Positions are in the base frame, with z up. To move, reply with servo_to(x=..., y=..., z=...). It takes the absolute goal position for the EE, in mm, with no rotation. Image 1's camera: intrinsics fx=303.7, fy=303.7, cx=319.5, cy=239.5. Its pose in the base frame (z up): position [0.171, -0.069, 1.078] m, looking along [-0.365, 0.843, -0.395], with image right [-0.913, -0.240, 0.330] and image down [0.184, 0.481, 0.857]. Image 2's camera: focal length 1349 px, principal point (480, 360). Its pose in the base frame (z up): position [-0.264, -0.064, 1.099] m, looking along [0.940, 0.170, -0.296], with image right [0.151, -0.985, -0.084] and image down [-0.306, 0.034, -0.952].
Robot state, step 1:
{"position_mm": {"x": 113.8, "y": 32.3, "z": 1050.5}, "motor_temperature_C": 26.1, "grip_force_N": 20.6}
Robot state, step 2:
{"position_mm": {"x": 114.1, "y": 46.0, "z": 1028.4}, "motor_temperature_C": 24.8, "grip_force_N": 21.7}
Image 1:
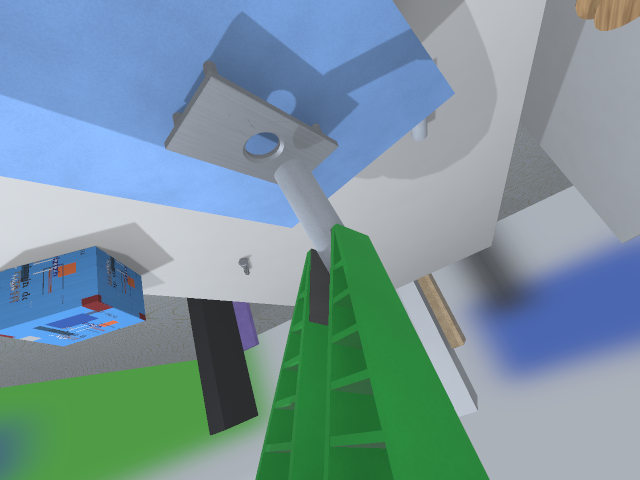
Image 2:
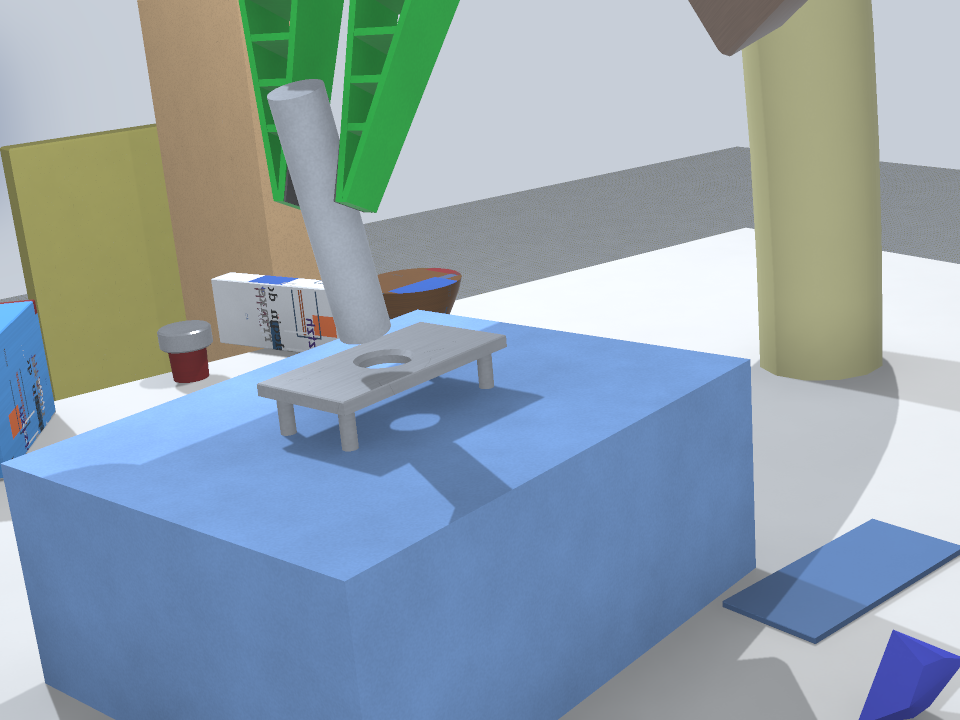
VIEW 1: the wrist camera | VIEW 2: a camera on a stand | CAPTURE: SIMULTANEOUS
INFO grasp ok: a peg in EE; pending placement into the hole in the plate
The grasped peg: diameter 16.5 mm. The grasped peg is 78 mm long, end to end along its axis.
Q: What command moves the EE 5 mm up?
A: servo_to(x=114.1, y=46.0, z=1033.4)
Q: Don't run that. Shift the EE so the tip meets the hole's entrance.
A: servo_to(x=123.8, y=43.3, z=1016.3)
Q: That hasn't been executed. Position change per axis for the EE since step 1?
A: {"x": 0.3, "y": 13.7, "z": -22.1}
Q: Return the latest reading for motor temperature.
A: 24.8 C
